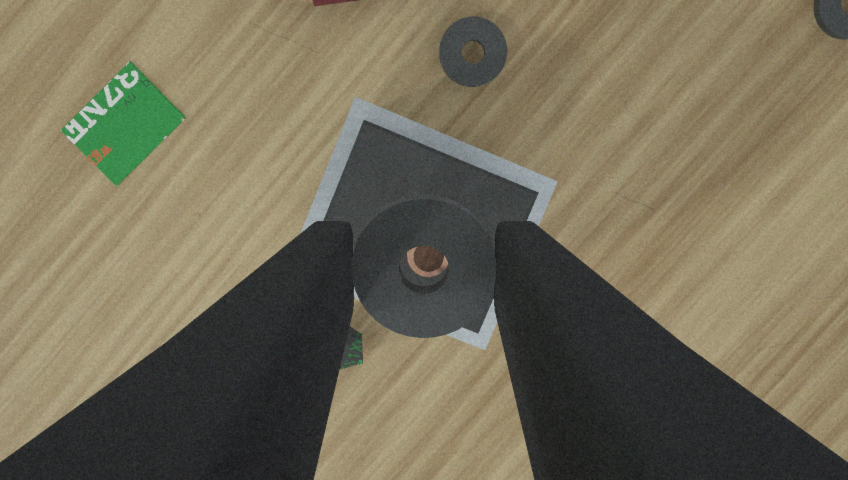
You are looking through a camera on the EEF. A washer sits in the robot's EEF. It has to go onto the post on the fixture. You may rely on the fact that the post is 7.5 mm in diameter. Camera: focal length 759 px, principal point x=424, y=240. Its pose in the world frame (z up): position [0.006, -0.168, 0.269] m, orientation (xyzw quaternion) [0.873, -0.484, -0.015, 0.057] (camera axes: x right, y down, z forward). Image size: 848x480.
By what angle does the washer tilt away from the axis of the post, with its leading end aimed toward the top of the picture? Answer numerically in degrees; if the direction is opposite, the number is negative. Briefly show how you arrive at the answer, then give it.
Leading end at x=424, y=262
10 mm back along its center line: x=424, y=280
If it were straight, that would be at x=425, y=272
The difference has a component of 8.7 px toward the bottom of the picture
At about 6.42 px/mm, that's 8.7 / 6.42 = 1.4 mm
Its rear end leans asin(1.4 / 10) = 8° that way, so its leading end points toward the top of the picture
Answer: 8
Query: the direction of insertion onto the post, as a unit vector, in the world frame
[0.00, 0.00, -1.00]
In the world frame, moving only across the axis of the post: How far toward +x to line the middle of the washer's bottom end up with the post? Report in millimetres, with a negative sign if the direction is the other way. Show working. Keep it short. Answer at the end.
Move to the right ≈ 1.0 mm, along [0.53, -0.85, 0.00]
Move toward the bottom of the picture ≈ 0.0 mm, along [-0.85, -0.53, 0.00]
x: 1.0 × 0.53 + 0.0 × -0.85 = 0.5 mm
Answer: 0.5
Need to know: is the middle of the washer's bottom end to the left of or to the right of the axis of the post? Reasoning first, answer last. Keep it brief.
Leading end at x=424, y=262, post at x=428, y=256
Gap along the axis ≈ 7.1 mm
Pushed straight on, it lands at x=422, y=257
Its miss has a component of 5.8 px to the left
Scale that way ≈ 5.68 px/mm
Offset = 5.8 / 5.68 = 1.0 mm
Answer: left
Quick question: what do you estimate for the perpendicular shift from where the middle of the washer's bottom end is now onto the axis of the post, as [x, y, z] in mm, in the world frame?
[0.6, -0.8, 0.0]
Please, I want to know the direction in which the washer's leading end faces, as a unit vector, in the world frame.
[0.13, 0.05, -0.99]
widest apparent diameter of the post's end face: 30 px
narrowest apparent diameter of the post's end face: 30 px
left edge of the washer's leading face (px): x=353, y=262
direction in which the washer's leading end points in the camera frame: [0.00, -0.25, 0.97]
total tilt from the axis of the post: 8°
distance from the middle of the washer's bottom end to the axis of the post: 1.0 mm
